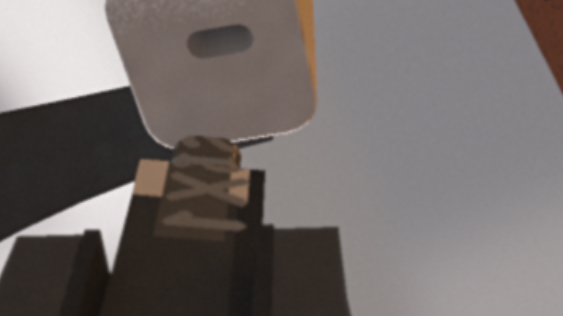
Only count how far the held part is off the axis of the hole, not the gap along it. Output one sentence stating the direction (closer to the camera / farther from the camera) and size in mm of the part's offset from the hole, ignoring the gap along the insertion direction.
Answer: The part is 7.4 mm farther from the camera.

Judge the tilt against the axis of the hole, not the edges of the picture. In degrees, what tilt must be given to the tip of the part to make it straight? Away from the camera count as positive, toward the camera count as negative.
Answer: -5.9°

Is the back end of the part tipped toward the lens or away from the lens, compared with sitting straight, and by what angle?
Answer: Toward the lens, 5.9°

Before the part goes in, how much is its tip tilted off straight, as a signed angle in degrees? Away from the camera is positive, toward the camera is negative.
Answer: +5.9°

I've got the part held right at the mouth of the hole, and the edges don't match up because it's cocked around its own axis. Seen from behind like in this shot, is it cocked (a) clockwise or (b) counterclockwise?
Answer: a
